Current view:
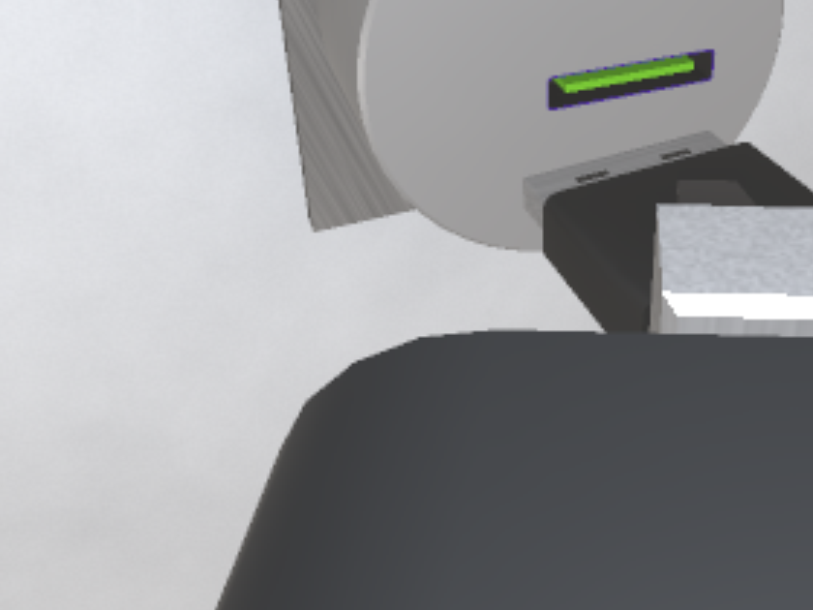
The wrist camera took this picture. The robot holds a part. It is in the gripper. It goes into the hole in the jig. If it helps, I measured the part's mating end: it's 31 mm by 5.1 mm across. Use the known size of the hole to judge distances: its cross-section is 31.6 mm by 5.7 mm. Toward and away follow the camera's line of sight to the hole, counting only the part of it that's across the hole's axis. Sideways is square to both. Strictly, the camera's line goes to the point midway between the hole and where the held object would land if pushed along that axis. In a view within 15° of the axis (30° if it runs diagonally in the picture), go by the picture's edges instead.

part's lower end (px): (619, 166)
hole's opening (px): (633, 78)
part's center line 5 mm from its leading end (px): (637, 183)
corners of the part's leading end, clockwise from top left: (522, 176), (709, 129), (706, 157), (522, 207)
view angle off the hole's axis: 37 deg
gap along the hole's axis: 25 mm
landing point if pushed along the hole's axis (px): (554, 93)
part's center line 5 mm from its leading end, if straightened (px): (635, 183)
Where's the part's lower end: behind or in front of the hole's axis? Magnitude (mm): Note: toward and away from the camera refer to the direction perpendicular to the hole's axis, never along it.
10 mm in front
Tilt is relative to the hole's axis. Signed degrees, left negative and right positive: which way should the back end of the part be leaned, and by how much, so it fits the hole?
-3°
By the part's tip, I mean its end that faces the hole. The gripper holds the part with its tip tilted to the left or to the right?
The tip is tilted to the left.
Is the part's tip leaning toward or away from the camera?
It's leaning toward the camera.
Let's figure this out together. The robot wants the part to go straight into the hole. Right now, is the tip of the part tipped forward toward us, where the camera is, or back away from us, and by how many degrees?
Forward toward us, 2 degrees.
